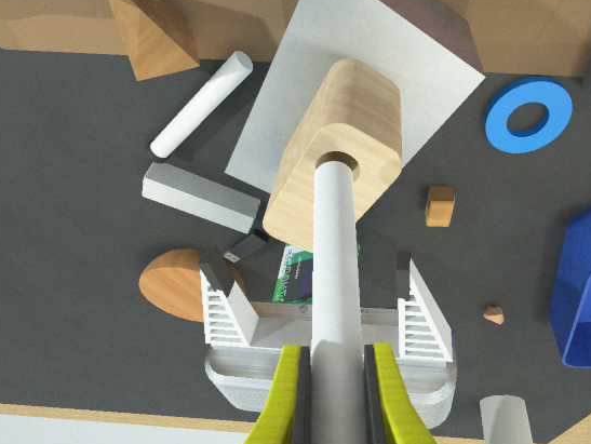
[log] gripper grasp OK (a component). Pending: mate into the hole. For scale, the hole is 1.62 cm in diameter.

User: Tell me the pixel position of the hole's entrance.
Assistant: [337, 169]

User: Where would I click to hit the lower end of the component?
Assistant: [333, 173]

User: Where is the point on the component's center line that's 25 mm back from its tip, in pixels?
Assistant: [334, 237]

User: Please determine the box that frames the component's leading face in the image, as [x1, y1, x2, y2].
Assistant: [316, 161, 350, 184]

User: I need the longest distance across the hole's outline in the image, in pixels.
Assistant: 45

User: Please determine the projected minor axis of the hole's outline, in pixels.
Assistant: 35

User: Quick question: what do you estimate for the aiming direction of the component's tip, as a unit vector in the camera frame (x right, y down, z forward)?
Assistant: [-0.03, -0.85, 0.53]

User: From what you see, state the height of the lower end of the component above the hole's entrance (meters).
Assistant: 0.0109

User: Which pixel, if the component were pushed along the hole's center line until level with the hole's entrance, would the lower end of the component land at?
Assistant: [336, 153]

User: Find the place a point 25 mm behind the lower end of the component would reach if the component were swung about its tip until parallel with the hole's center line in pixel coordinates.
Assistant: [324, 229]

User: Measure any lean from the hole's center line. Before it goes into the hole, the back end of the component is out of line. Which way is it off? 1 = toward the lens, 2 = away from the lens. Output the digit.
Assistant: 2

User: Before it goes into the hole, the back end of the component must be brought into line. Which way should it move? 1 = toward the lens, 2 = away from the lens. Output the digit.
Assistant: 1

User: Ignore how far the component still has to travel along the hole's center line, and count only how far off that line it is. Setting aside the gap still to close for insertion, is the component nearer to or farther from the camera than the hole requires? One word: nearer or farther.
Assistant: nearer

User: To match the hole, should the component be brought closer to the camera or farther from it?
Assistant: Farther

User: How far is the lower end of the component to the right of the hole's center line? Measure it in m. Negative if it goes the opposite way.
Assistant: -0.0012

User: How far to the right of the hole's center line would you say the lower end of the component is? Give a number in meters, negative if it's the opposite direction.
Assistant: -0.0012

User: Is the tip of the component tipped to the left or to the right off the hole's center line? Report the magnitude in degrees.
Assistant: 7 degrees left

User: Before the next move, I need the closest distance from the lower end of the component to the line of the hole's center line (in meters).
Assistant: 0.0072
